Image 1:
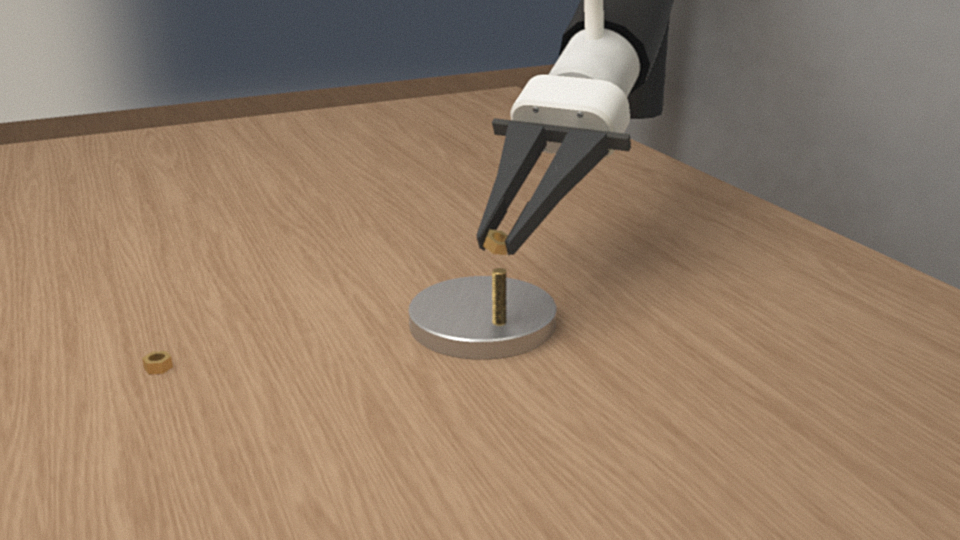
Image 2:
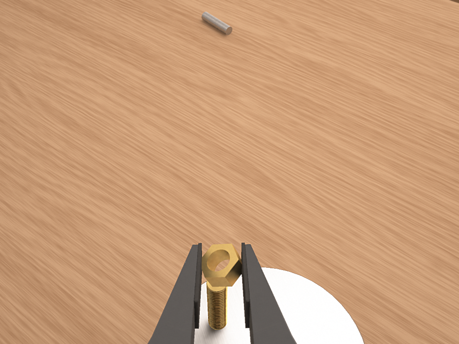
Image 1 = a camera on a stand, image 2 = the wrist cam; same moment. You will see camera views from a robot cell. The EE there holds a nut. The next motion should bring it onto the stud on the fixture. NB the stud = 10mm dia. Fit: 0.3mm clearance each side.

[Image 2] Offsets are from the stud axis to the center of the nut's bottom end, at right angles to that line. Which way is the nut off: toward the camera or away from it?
Toward the camera, 3 mm.
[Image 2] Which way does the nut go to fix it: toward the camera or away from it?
Away from the camera, 3 mm.
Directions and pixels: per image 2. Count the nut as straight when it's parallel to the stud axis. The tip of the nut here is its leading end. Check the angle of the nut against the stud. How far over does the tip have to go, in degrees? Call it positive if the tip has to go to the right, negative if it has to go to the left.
-22°
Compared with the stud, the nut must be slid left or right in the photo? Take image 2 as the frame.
Left
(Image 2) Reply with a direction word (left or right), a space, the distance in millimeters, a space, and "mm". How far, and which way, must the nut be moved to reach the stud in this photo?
left 4 mm
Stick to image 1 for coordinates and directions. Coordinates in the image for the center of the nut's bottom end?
[495, 247]
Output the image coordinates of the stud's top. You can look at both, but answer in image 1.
[499, 270]
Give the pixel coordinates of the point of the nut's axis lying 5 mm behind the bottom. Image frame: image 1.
[498, 241]
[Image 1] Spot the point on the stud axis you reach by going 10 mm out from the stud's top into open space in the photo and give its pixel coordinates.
[499, 256]
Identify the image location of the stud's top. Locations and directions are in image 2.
[216, 282]
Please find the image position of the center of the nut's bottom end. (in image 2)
[225, 270]
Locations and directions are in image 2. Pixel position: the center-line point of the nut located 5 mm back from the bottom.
[221, 264]
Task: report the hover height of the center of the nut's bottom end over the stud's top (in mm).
15 mm
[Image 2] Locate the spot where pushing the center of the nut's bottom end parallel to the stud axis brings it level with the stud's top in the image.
[225, 287]
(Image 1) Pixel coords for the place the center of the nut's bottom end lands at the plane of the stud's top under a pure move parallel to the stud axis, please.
[495, 268]
